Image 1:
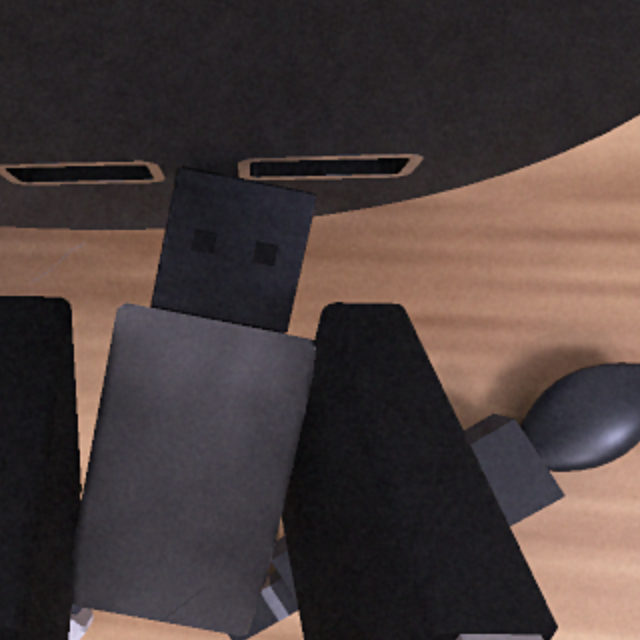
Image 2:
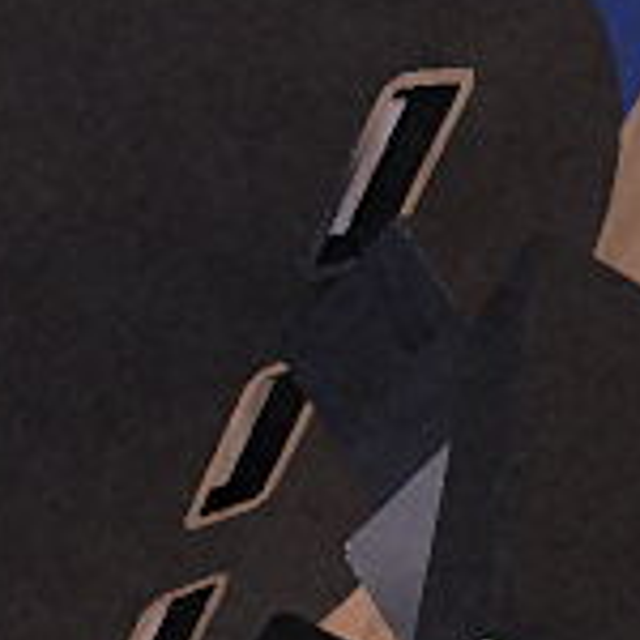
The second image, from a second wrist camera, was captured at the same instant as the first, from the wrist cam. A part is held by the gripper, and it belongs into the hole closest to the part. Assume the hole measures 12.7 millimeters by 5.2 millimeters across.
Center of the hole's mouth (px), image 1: (326, 167)
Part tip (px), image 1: (244, 184)
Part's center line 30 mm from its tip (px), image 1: (176, 514)
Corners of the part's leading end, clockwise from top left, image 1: (178, 164), (319, 193), (305, 202), (175, 176)
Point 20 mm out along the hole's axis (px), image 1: (315, 403)
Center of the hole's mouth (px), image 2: (386, 176)
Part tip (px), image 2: (356, 280)
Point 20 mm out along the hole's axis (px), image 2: (626, 426)
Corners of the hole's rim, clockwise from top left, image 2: (395, 87), (463, 80), (378, 254), (311, 269)
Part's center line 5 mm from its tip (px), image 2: (402, 348)
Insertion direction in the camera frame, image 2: [-0.65, -0.63, 0.42]
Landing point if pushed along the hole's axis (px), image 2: (344, 266)
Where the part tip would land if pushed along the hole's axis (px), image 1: (245, 169)
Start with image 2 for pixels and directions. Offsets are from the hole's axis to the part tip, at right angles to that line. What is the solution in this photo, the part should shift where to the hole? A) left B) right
B
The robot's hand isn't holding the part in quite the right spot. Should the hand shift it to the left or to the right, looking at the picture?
It should shift it to the right.
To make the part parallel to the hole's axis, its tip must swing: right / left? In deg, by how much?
Left, 8°
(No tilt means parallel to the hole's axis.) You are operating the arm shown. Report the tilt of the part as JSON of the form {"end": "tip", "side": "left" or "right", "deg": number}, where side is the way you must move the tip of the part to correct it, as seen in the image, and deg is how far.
{"end": "tip", "side": "left", "deg": 8}
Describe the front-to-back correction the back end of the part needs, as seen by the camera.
Leaning toward the camera
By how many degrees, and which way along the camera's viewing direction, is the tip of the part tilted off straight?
7° toward the camera
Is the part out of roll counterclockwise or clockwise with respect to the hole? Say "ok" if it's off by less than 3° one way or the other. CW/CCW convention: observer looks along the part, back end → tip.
Clockwise
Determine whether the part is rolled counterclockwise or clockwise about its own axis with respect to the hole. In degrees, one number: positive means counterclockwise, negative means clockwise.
-10
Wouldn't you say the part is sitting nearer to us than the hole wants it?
No
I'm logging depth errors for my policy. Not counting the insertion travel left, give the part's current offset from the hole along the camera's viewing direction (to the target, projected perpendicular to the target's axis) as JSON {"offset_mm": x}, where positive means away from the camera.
{"offset_mm": 4.3}
